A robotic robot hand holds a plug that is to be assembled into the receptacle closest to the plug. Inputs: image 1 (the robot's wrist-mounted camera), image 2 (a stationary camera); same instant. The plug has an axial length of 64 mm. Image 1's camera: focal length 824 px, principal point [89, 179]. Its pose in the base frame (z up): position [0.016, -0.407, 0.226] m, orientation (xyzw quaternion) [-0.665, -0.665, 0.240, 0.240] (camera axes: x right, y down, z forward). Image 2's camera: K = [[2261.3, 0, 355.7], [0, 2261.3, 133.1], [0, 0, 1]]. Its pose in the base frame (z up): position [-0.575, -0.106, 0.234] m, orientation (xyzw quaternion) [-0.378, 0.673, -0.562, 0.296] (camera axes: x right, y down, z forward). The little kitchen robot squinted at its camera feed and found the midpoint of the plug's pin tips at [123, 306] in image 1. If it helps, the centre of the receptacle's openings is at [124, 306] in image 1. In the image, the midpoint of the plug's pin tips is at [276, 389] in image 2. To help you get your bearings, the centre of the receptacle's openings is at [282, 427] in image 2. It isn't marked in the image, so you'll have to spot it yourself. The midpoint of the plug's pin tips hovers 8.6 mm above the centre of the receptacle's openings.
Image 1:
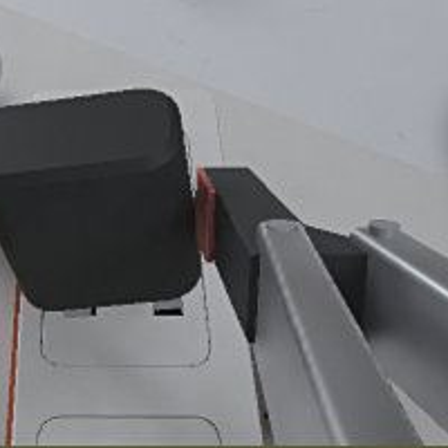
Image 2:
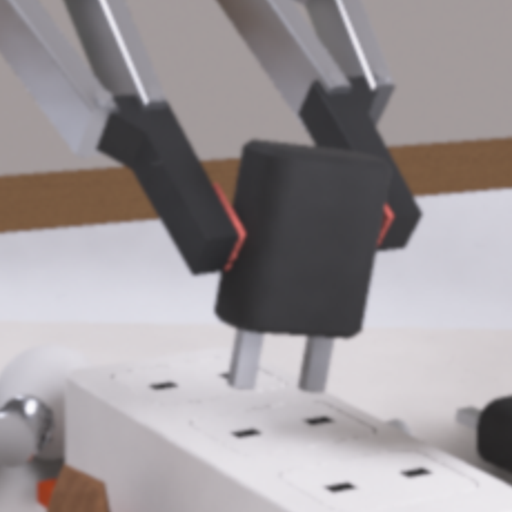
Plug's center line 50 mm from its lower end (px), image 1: [83, 178]
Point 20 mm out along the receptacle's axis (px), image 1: [127, 262]
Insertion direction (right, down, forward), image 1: [0.00, 0.64, 0.77]
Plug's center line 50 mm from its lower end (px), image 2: [309, 202]
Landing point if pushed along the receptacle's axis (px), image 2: [275, 420]
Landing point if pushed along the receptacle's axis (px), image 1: [121, 324]
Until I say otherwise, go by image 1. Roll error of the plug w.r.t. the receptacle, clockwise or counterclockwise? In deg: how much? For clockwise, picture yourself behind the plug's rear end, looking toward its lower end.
0.0°
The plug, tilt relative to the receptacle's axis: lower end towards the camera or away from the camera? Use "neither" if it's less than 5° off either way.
neither
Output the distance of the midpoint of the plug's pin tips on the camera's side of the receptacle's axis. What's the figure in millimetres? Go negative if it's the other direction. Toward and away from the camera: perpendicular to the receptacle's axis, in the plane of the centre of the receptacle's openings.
+5
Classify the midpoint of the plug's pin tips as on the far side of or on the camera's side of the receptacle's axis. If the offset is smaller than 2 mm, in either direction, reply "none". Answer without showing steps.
Camera's side
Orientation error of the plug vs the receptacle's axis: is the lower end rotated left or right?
Right
